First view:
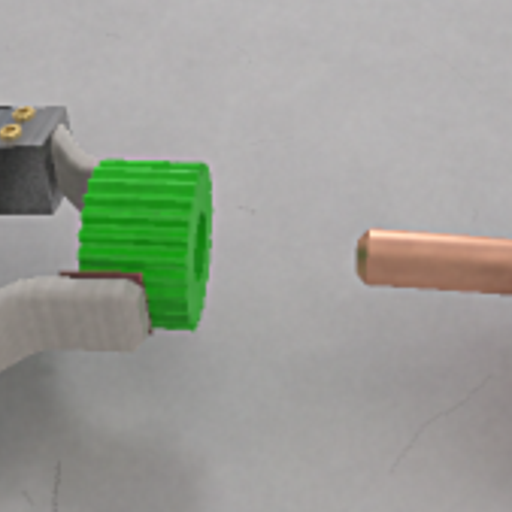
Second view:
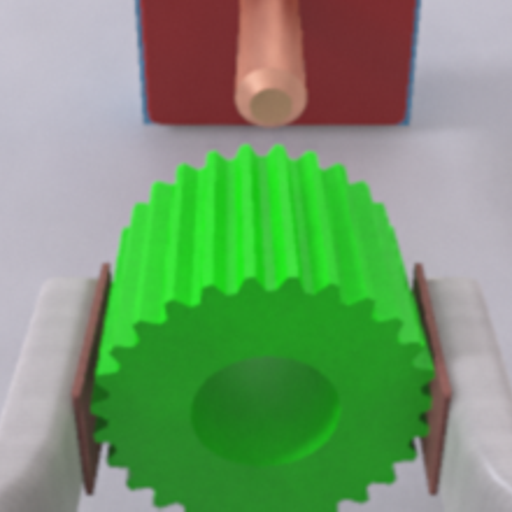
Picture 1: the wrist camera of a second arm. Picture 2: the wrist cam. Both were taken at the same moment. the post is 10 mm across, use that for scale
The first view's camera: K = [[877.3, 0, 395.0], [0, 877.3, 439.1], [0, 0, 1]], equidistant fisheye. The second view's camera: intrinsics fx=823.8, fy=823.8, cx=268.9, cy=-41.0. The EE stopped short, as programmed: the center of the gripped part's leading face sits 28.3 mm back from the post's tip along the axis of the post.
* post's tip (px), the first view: (356, 256)
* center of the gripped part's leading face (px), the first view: (200, 247)
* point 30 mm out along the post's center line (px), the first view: (188, 248)
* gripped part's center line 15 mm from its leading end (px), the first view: (119, 243)
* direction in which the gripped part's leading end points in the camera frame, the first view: [0.99, 0.07, 0.09]
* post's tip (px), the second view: (270, 106)
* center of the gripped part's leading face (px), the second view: (258, 262)
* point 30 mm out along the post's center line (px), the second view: (272, 269)
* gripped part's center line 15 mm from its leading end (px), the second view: (263, 378)
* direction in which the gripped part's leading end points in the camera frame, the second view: [-0.05, -0.37, 0.93]
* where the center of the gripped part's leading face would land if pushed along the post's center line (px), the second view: (259, 110)
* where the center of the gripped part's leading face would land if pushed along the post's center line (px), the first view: (357, 254)

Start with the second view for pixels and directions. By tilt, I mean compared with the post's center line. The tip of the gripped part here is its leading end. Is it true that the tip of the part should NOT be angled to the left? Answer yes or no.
yes

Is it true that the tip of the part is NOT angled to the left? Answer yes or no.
no

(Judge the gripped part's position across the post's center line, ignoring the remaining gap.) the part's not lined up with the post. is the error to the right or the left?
to the left

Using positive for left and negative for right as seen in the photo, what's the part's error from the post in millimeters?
+1.6 mm

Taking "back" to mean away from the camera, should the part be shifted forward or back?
forward

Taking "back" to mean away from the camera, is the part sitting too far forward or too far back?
too far back

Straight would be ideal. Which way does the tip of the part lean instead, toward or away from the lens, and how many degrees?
Away from the lens, 3.2°

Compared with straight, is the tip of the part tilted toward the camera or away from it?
The tip is tilted 3.2° away from the camera.

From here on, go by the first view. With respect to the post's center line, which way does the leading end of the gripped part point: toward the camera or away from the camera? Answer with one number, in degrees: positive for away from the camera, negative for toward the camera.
3.9

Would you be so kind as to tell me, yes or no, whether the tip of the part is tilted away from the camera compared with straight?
Yes
